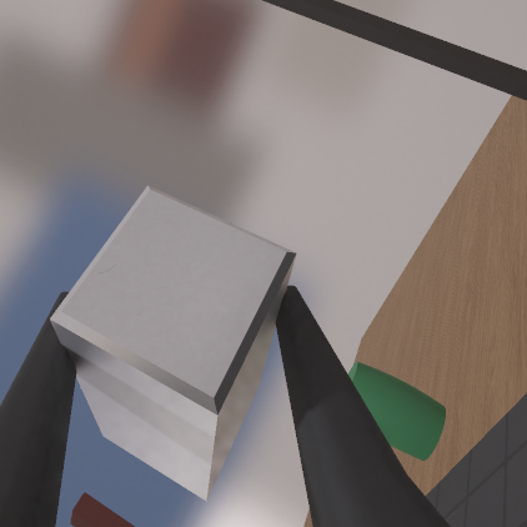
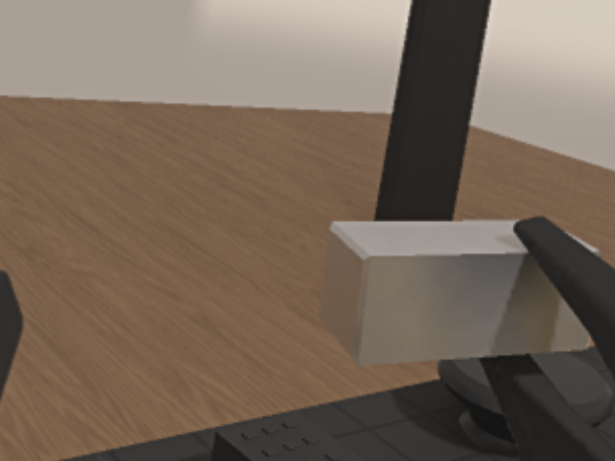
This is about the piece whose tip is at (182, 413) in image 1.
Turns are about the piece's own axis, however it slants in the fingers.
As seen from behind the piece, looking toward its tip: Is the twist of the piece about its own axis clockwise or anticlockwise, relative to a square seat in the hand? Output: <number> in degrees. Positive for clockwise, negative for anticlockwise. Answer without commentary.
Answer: +31
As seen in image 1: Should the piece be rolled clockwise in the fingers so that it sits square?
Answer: no
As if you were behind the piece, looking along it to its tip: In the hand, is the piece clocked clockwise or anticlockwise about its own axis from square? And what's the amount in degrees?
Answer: clockwise, 31°
